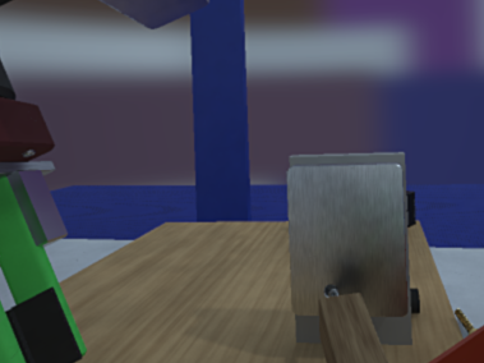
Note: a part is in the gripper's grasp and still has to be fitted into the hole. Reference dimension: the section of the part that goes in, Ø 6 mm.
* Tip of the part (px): (333, 294)
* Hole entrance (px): (330, 291)
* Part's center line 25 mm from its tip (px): (342, 321)
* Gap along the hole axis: 3 mm
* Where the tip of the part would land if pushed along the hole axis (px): (334, 291)
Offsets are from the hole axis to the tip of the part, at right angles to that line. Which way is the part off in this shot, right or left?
It's off to the right.
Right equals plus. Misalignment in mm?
2 mm
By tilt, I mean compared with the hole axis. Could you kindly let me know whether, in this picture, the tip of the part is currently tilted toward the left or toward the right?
The tip is tilted toward the left.
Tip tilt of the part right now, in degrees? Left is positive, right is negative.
+17°
